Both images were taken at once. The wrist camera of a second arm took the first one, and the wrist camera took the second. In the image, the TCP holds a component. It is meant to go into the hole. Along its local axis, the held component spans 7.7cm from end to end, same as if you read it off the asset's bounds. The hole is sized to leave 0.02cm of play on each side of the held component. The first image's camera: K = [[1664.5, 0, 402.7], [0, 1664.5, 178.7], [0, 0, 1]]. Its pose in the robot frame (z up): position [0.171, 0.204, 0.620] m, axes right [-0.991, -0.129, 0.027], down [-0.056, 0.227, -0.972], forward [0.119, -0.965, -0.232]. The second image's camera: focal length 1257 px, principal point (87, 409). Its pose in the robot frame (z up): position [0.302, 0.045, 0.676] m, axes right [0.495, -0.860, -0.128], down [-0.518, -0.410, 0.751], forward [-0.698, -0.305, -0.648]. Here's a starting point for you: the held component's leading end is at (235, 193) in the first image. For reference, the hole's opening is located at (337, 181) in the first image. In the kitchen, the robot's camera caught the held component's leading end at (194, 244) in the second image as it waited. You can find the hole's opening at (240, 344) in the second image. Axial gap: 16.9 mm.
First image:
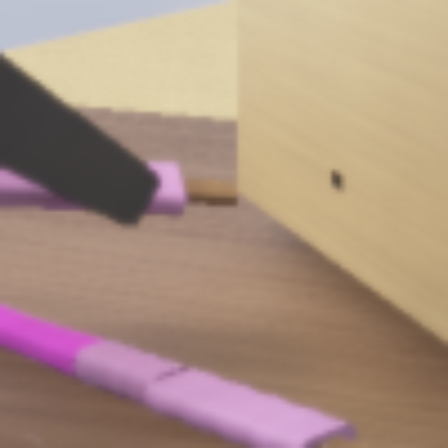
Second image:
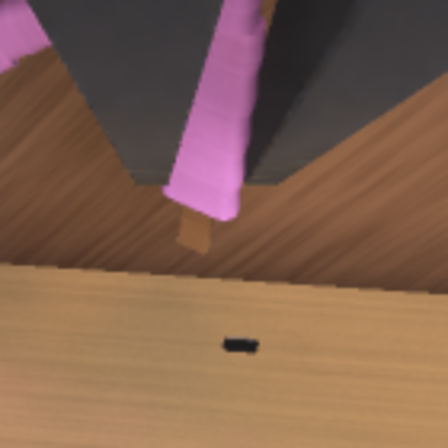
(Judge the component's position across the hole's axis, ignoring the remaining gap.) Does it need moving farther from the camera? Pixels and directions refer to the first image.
Yes.
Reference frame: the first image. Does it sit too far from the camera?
No.
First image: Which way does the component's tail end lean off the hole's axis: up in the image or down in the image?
Up
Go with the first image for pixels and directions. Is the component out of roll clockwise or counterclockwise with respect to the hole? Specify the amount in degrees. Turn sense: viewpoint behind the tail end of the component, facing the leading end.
Can't tell exactly from this view: somewhere between 55° clockwise and 19° clockwise. I'd look again from closer, or from another side.
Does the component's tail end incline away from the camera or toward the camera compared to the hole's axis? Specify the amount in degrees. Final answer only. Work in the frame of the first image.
Away, 1°
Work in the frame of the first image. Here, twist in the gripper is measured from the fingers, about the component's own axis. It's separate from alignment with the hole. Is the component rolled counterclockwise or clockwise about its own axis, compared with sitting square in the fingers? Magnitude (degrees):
Unclear from this view: somewhere between 51° clockwise and 16° clockwise. I'd look again from closer, or from another side.
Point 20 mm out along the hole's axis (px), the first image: (197, 191)
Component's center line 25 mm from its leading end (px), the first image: (41, 182)
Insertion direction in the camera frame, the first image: [0.91, -0.07, 0.40]
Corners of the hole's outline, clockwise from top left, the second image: (224, 337), (257, 339), (256, 352), (223, 350)
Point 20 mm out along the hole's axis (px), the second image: (252, 220)
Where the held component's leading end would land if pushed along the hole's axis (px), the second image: (189, 346)
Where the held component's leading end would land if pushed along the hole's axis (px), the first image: (355, 184)
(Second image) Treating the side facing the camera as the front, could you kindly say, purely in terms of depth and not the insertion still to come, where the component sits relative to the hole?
In front of it
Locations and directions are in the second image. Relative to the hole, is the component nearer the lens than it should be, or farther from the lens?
Nearer
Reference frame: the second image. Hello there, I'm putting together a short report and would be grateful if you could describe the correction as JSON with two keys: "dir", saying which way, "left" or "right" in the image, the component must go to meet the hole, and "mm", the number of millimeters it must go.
{"dir": "right", "mm": 6}
